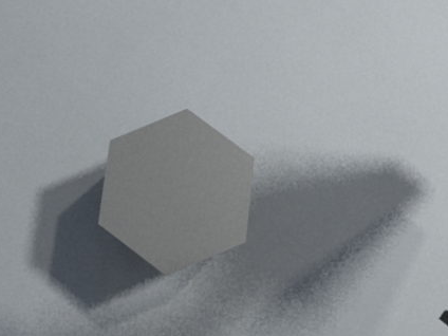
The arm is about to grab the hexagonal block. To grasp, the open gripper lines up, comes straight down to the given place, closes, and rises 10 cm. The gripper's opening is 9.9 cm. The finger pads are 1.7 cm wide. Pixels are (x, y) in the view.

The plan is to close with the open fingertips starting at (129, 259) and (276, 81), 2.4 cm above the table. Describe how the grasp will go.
It's held firmly, and lifts cleanly.
